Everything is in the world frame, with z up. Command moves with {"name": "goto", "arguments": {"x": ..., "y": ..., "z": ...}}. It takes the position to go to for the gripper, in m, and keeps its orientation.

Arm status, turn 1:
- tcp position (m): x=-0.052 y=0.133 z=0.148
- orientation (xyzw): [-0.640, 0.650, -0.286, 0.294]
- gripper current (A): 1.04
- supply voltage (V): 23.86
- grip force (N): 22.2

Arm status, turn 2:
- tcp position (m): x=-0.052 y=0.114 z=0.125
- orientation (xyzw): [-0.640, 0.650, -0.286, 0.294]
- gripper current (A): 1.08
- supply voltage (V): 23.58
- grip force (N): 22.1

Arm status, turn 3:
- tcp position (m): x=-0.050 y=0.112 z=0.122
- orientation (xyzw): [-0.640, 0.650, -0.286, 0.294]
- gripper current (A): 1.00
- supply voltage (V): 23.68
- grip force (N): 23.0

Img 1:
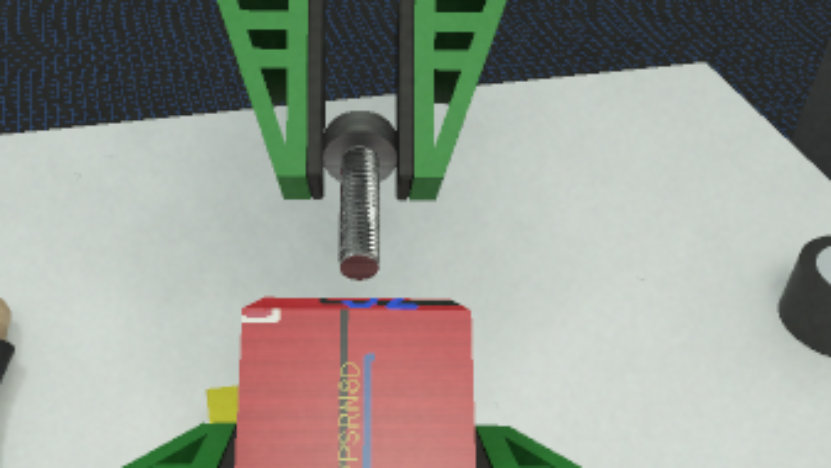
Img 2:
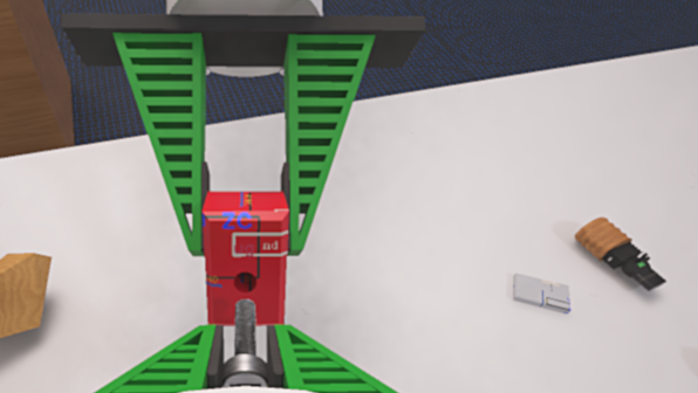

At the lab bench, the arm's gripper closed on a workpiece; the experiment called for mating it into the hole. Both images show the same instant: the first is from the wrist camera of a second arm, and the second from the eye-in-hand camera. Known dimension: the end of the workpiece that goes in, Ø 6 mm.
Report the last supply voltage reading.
23.68 V

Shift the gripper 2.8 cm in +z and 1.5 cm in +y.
{"name": "goto", "arguments": {"x": -0.050, "y": 0.127, "z": 0.150}}
